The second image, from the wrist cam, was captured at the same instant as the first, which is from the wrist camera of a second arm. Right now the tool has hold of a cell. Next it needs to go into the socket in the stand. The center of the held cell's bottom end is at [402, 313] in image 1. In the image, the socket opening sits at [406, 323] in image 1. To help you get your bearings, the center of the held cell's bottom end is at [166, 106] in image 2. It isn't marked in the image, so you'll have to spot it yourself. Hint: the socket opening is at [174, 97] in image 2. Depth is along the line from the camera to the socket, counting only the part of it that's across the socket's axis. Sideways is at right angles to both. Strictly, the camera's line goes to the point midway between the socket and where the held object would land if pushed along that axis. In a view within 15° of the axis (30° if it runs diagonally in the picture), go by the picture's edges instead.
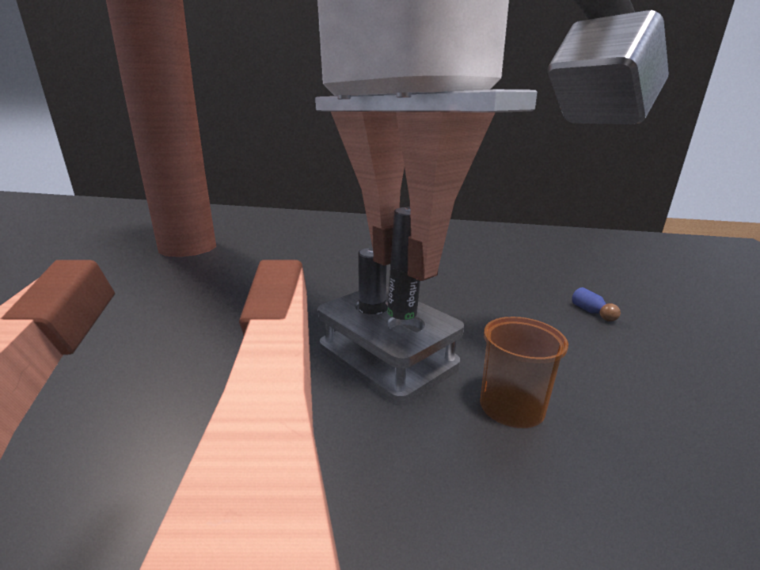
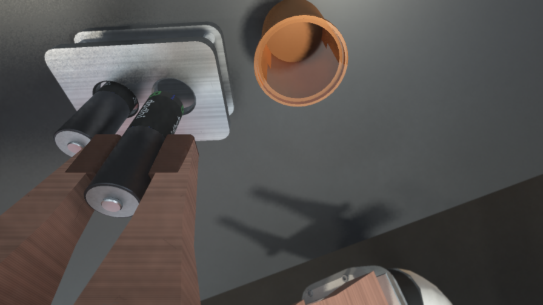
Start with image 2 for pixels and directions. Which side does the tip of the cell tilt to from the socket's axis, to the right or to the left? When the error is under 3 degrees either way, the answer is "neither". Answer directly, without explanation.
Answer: neither
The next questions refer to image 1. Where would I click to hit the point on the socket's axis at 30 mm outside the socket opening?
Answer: [408, 266]
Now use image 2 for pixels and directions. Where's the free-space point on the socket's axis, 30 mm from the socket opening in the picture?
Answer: [149, 142]
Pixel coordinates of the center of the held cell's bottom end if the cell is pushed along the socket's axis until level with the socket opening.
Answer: [169, 99]
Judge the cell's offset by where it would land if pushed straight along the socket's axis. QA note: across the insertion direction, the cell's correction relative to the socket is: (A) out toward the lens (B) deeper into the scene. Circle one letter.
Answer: A
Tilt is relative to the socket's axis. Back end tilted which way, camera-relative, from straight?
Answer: Toward the camera.
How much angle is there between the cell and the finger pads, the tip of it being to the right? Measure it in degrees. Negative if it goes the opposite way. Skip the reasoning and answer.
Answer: -2
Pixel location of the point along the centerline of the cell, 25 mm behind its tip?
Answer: [145, 143]
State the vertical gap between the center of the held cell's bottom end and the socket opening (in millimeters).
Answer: 5
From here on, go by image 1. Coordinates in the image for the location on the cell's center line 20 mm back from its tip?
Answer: [405, 275]
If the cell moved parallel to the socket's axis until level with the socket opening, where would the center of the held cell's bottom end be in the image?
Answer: [401, 322]
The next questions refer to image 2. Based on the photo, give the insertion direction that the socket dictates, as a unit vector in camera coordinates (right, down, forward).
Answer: [-0.02, -0.66, 0.75]
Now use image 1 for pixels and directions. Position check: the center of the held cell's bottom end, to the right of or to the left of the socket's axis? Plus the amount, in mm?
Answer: 2 mm left
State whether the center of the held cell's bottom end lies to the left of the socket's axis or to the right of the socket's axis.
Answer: left
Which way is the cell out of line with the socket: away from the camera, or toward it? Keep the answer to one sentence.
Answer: It is out of line away from the camera.
